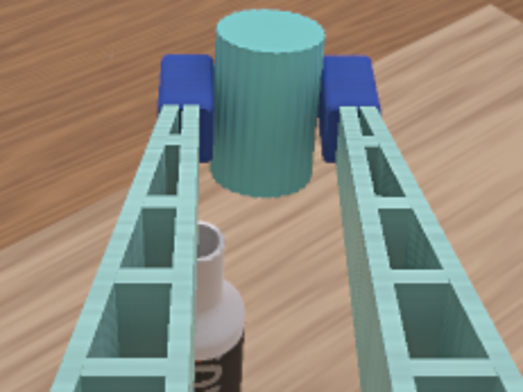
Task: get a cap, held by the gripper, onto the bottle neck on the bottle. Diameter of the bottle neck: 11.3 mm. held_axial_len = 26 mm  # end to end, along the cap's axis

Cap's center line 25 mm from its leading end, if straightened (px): (268, 52)
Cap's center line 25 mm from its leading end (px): (270, 37)
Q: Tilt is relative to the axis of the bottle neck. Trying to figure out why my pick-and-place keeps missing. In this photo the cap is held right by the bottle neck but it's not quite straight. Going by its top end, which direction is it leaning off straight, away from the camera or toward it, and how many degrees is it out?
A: Away from the camera, 11.5°
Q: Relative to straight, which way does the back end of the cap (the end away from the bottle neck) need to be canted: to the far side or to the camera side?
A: Camera side
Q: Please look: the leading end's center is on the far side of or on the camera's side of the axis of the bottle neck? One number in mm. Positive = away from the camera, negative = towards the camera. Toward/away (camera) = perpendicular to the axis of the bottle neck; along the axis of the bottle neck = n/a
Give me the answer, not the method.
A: -11
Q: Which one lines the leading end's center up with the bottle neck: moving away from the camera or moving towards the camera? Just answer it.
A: Away
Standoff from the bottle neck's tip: 29 mm
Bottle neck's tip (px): (195, 240)
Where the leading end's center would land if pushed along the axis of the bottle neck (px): (253, 285)
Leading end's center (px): (260, 171)
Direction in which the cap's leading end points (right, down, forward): [-0.05, 0.89, 0.45]
